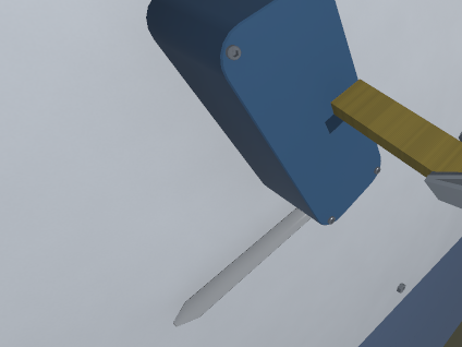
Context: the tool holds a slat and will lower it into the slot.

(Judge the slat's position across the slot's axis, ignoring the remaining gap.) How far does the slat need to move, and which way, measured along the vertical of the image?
8.0 mm toward the bottom

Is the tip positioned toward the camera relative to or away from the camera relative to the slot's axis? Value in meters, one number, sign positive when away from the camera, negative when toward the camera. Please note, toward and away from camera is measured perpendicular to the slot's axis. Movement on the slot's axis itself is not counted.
-0.0099

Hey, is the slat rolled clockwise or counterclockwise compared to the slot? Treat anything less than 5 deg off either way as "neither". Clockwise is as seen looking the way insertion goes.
neither

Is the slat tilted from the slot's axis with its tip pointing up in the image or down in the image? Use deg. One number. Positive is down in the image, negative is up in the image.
-6

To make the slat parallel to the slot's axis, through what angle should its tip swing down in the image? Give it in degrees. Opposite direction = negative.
6

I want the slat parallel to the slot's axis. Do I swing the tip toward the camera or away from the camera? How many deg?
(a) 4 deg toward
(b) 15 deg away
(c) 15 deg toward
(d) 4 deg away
d

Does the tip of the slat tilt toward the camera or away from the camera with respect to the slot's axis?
toward

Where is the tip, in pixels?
(346, 96)

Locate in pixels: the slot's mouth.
(341, 116)

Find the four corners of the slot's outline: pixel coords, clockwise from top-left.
(325, 122), (352, 98), (356, 110), (330, 134)

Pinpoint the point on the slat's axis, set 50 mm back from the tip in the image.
(452, 165)

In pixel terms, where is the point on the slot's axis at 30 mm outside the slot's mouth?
(398, 145)

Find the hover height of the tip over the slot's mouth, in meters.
0.0058 m

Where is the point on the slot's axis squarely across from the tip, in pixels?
(351, 121)

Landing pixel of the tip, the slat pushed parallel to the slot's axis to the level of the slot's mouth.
(335, 91)
